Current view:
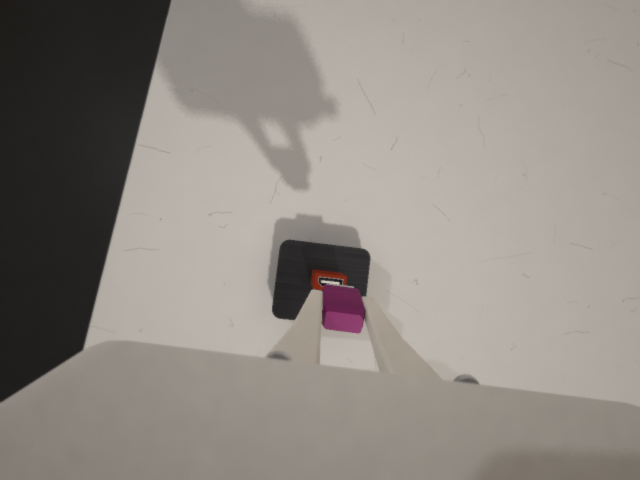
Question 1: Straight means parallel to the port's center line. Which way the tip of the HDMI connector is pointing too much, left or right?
It points too much to the right.
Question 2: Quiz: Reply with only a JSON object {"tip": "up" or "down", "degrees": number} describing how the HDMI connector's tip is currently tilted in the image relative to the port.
{"tip": "up", "degrees": 11}
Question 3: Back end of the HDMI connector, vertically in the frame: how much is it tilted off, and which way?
11°, down
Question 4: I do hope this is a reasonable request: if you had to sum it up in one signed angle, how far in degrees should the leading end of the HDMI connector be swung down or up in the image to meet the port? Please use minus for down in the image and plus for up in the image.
-11°
